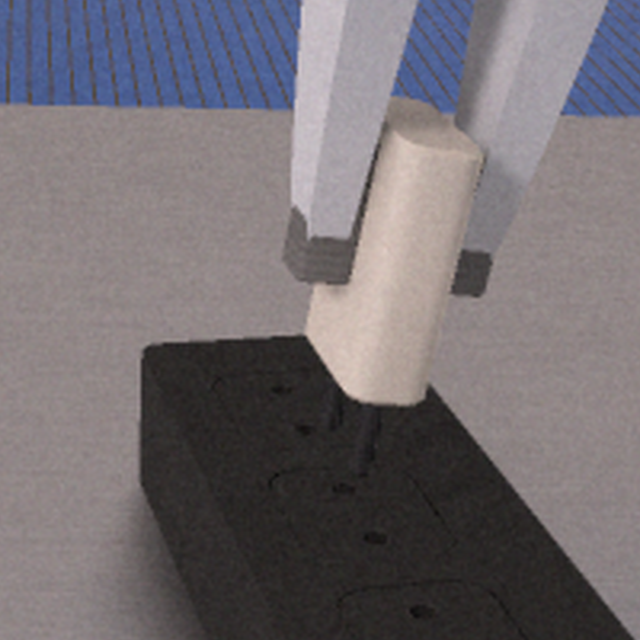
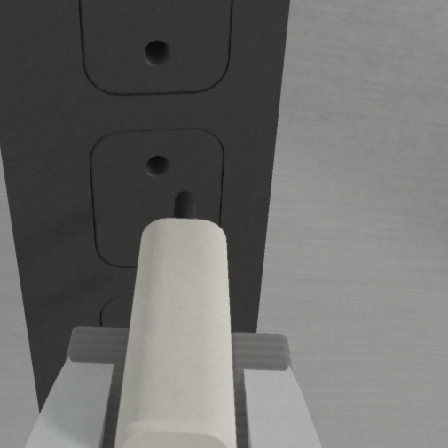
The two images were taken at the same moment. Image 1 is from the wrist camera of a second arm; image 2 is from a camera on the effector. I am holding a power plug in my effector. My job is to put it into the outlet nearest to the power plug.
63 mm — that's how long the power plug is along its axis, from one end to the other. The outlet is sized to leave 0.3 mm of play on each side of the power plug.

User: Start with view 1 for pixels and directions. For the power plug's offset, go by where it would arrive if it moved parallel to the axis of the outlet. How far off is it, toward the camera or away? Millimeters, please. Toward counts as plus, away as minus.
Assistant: +1.6 mm
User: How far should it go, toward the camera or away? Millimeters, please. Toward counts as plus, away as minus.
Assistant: -1.6 mm
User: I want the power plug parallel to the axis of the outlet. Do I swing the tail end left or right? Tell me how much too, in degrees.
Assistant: Left, 7.2°
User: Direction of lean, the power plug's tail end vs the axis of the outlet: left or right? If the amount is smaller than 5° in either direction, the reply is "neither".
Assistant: Right
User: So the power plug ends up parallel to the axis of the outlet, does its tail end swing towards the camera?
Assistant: Yes
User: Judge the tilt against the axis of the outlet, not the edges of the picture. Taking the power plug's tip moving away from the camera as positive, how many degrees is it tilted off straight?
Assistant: -3.0°
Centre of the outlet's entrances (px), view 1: (359, 511)
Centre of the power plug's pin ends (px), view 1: (343, 448)
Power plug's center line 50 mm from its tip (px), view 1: (402, 192)
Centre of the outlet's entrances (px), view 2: (157, 202)
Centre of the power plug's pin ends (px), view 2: (184, 236)
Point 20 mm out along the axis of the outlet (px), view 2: (165, 255)
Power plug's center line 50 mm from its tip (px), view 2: (176, 430)
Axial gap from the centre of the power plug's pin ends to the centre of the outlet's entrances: 13.8 mm
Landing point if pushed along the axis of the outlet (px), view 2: (177, 201)
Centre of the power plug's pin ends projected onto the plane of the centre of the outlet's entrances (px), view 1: (337, 513)
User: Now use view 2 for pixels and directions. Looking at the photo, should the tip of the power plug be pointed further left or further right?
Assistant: It should be pointed further left.
